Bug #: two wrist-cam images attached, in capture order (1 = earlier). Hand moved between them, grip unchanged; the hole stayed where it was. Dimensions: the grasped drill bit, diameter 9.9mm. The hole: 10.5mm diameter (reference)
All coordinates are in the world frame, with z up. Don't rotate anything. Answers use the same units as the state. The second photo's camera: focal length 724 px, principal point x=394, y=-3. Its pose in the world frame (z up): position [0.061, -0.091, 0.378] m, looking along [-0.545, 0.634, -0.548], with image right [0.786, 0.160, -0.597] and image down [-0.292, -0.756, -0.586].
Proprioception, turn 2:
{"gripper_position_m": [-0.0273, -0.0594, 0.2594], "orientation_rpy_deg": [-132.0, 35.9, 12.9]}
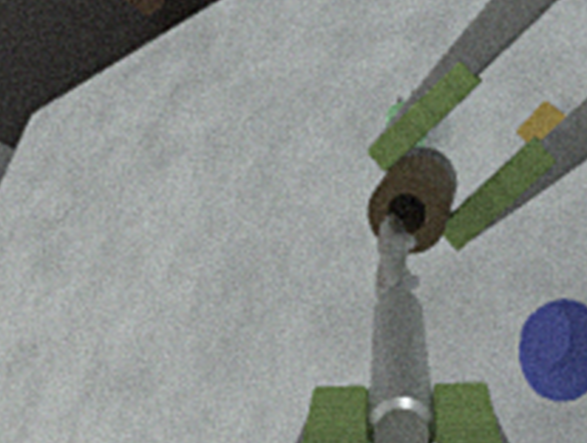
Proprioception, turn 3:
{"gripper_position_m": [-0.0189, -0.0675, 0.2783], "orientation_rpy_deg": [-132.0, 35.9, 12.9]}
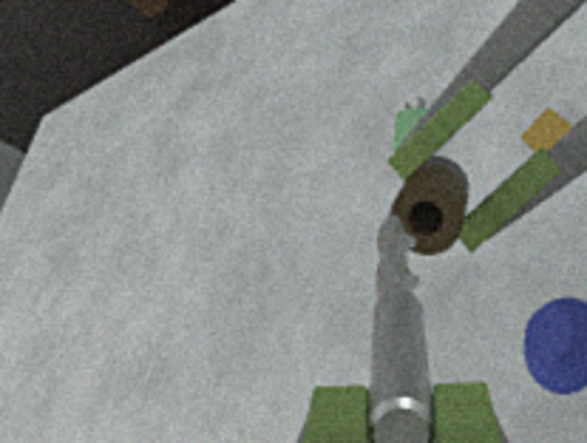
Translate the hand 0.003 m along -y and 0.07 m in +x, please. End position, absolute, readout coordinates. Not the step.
[0.0511, -0.0705, 0.2783]
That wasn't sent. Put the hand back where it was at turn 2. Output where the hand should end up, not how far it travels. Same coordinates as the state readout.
[-0.0273, -0.0594, 0.2594]
